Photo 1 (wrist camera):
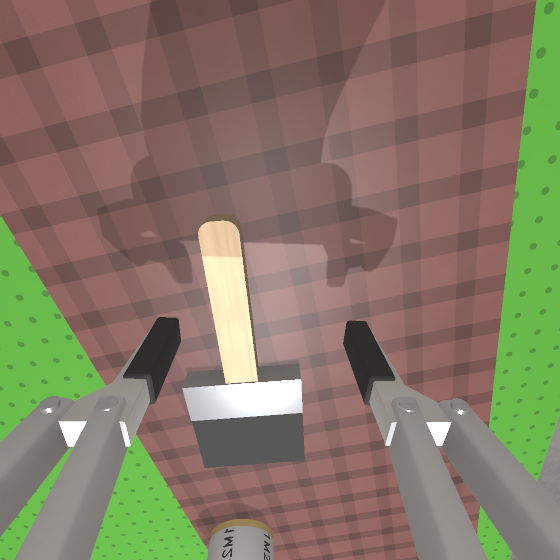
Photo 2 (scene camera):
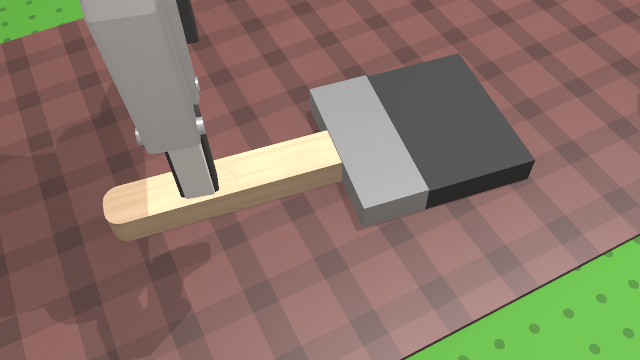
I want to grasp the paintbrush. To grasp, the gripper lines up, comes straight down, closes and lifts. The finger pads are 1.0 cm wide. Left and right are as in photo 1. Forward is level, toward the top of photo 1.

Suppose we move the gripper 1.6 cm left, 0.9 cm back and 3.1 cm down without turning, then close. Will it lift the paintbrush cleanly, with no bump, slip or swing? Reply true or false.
true

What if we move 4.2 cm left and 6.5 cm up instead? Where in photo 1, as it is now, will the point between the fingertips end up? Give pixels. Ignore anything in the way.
(69, 506)
